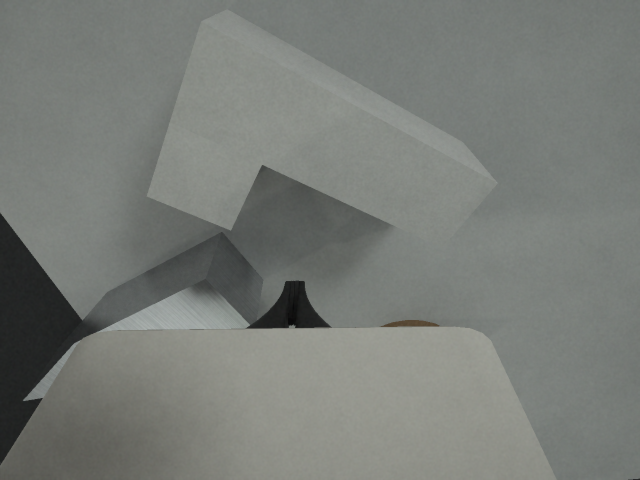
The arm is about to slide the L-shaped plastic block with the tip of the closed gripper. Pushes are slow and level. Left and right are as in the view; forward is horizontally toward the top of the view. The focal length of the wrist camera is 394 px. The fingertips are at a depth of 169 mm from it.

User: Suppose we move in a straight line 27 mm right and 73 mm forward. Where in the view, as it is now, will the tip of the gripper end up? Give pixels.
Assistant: (371, 114)

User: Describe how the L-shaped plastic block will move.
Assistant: It slides, and turns counterclockwise by about 35° (seen from above).

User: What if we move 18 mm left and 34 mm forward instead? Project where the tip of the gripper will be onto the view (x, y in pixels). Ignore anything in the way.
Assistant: (245, 216)

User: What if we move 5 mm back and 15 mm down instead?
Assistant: (296, 270)

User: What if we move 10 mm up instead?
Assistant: (294, 299)

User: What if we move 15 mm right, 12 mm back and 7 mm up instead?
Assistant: (329, 315)
